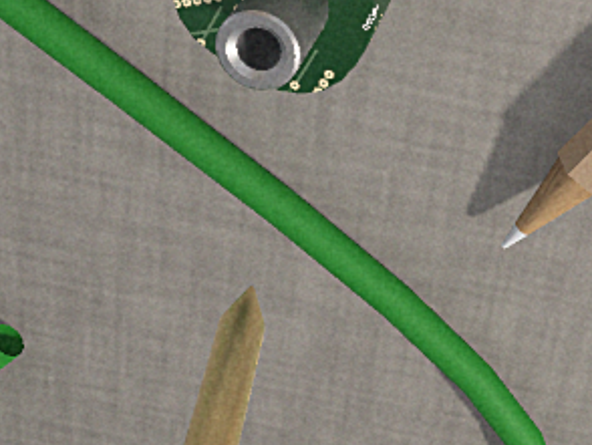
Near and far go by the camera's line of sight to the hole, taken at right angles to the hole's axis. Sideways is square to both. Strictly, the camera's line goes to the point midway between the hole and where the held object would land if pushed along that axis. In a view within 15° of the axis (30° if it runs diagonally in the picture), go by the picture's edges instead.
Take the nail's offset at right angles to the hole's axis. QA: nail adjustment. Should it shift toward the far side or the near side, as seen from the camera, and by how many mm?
Near side, 19.7 mm
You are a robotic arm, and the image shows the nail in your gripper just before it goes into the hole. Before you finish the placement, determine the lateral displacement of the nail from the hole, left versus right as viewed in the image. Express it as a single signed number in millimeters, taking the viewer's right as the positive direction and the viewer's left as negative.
+13.5 mm
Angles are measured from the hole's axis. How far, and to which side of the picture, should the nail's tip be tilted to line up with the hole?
6.6° to the right
